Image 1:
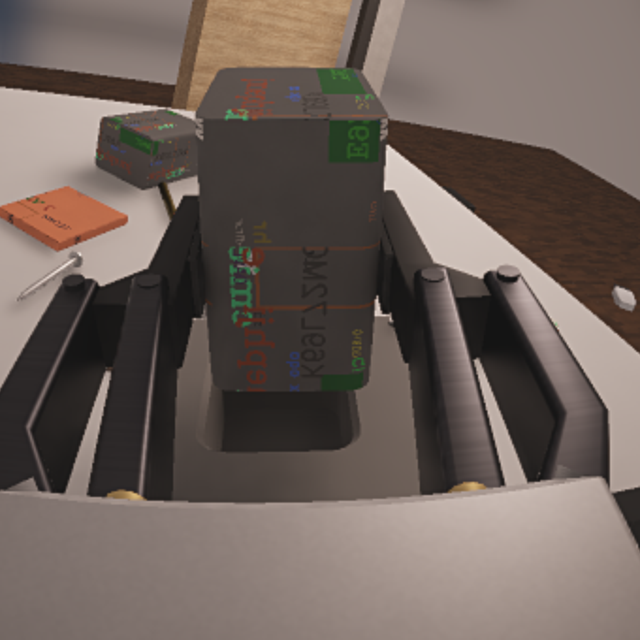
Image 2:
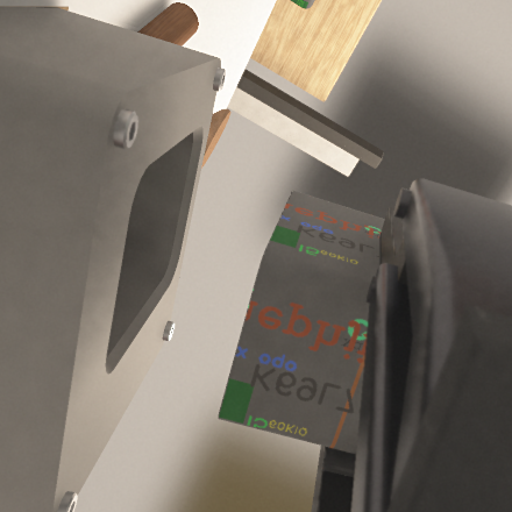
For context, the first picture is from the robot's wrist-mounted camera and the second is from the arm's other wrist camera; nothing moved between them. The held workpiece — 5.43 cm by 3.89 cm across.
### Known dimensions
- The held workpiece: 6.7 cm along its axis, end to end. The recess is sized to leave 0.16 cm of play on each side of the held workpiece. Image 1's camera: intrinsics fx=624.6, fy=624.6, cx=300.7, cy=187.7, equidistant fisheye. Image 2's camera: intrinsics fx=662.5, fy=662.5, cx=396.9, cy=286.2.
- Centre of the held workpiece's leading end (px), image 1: (289, 328)
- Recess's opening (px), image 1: (278, 382)
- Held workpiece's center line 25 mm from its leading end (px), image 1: (289, 248)
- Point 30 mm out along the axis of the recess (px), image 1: (275, 299)
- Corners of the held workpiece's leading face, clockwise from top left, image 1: (227, 279), (350, 279), (371, 390), (209, 391)
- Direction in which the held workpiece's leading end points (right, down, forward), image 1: [-0.01, 0.93, 0.37]
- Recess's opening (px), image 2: (160, 237)
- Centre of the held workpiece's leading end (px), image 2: (259, 292)
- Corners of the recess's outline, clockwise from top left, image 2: (138, 182), (203, 129), (175, 272), (105, 376)
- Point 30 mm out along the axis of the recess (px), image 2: (286, 270)
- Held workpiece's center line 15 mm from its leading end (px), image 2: (321, 310)
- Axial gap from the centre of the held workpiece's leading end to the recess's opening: 25.2 mm
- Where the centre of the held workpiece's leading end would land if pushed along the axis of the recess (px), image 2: (148, 264)
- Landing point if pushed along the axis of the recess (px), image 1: (291, 398)
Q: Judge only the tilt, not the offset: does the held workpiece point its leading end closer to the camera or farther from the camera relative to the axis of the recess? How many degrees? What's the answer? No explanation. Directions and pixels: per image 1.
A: 2° farther
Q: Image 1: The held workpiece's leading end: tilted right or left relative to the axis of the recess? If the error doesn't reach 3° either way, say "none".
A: none
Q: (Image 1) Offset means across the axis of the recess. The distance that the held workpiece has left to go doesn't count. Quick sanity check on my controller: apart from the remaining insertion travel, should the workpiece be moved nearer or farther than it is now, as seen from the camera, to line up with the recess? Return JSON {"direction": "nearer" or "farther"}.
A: {"direction": "farther"}
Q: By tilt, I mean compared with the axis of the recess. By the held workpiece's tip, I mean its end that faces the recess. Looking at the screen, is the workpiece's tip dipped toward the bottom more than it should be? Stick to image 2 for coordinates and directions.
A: No
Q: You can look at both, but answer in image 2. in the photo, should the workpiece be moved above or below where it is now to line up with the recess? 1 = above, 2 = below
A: 1
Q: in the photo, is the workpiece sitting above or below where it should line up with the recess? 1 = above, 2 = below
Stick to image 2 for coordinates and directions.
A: 2
